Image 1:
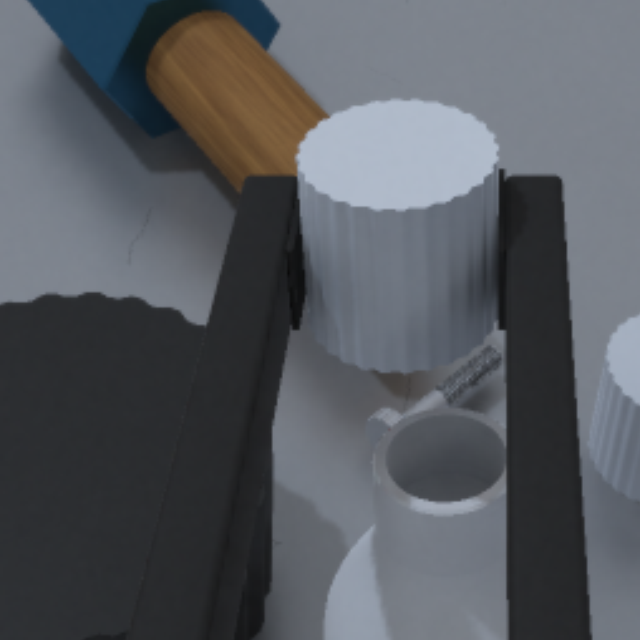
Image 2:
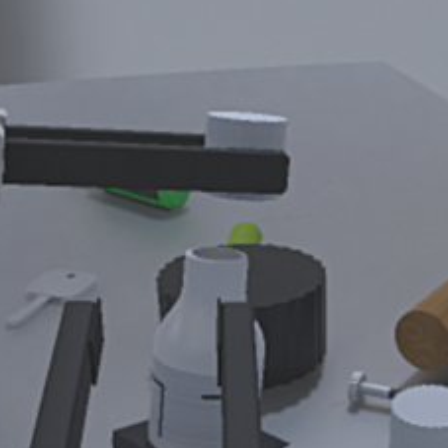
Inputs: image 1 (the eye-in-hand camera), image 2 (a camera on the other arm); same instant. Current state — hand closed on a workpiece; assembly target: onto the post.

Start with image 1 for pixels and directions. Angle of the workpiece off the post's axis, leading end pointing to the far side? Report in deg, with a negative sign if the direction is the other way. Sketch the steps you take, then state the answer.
If it were straight, the workpiece would be seen about 51° from end-on
It's seen about 51° from end-on
Its back end leans 51 - 51 = 0°
So: 0

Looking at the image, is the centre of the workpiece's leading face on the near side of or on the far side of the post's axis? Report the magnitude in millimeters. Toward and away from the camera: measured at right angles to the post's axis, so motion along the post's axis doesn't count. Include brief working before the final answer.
Image 1: leading end at (403, 309), post at (446, 457)
Image 2: leading end at (240, 193), post at (216, 254)
Let g be the gap along the axis, d the offset away from image 1's camera, and s the offset to the right in image 1
s ≈ -4.4 mm
In image 1 it looks 16.4 mm out along the axis: 0.72 g + 0.69 d + 0.01 s = 16.4
In image 2 it looks 5.2 mm across the axis (right is positive): 0.96 d + 0.3 s = 5.2
Solving: g = 16.3 mm, d = 6.8 mm
So: 6.8 mm to the far side
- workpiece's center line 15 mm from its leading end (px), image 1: (399, 200)
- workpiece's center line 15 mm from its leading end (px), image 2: (245, 139)
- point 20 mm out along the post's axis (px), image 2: (222, 182)
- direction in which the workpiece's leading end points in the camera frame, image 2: [-0.08, 0.98, 0.18]
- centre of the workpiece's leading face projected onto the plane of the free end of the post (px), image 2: (235, 250)
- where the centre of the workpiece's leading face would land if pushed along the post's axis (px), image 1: (407, 417)

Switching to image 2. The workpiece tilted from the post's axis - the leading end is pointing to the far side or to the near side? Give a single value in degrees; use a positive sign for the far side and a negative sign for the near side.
0

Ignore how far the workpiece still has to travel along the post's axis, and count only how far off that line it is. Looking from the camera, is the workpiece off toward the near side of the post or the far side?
Far side

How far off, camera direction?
6.3 mm too far from the camera.
